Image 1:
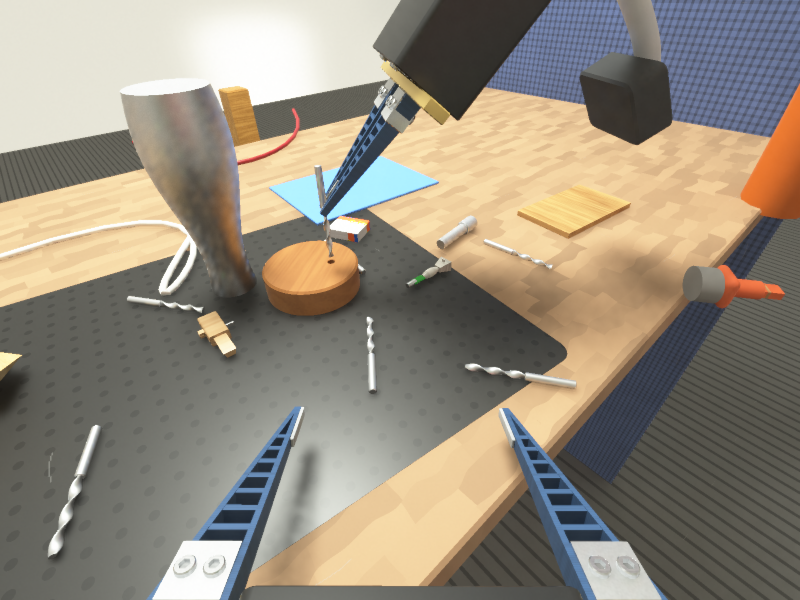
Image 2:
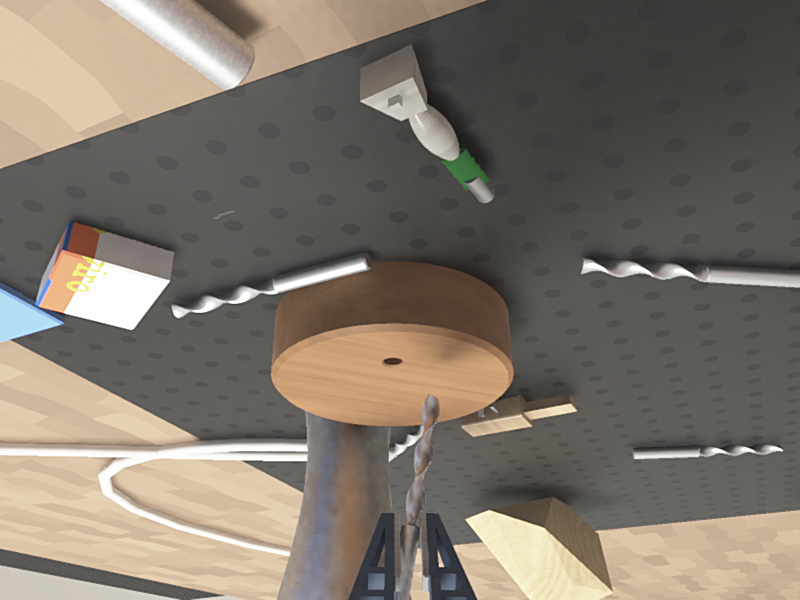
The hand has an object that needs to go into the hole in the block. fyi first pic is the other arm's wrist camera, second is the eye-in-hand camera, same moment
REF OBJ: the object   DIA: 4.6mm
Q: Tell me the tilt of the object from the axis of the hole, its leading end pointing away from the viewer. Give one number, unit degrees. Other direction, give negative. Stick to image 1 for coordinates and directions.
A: -11

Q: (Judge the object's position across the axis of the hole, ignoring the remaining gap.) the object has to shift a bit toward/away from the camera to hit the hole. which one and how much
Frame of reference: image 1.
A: away, 10.3 mm
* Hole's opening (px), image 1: (331, 261)
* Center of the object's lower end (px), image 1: (331, 256)
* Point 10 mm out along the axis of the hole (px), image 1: (329, 249)
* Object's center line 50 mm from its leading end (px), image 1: (319, 181)
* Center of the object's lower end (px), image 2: (433, 398)
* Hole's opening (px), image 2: (392, 362)
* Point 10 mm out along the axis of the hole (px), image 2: (393, 397)
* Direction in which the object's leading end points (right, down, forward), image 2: [0.18, -0.85, 0.49]
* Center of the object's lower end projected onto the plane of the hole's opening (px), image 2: (432, 361)
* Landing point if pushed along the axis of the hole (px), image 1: (333, 269)

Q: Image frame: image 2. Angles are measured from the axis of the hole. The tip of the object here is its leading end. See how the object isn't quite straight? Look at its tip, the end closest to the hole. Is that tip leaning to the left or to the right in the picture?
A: Right

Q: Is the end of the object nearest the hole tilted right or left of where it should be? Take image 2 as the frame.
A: right
